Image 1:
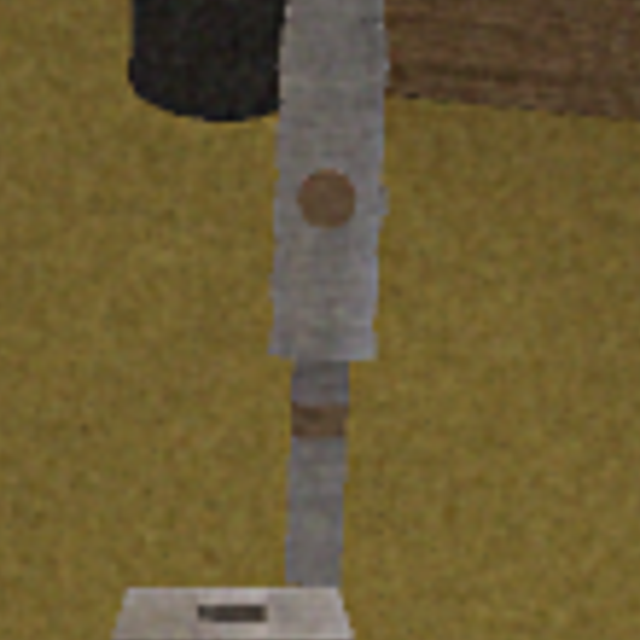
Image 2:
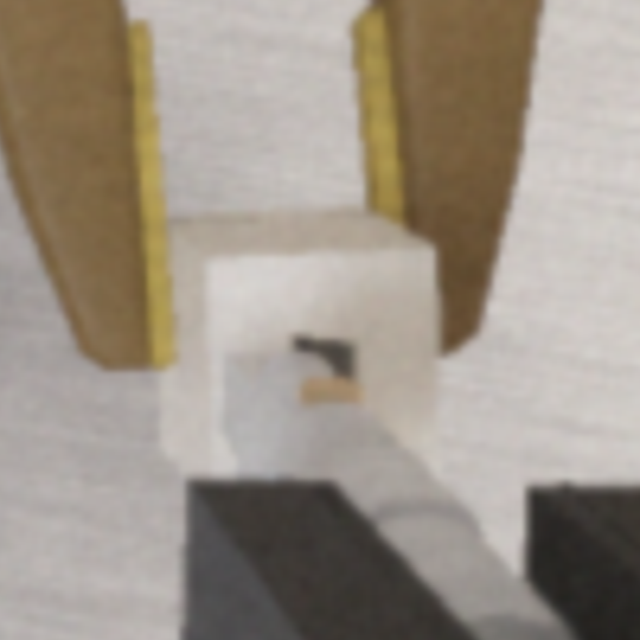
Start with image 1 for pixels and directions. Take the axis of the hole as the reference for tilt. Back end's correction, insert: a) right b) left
b
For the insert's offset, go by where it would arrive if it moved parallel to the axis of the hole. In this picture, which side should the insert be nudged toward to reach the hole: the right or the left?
It should be nudged toward the left.
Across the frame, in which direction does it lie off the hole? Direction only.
right
